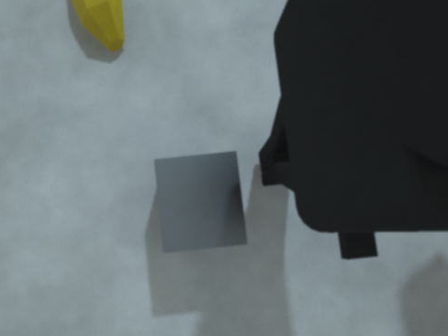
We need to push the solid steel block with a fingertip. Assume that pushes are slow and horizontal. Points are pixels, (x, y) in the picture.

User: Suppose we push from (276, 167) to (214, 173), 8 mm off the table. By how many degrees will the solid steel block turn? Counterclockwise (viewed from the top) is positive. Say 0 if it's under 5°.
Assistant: 15
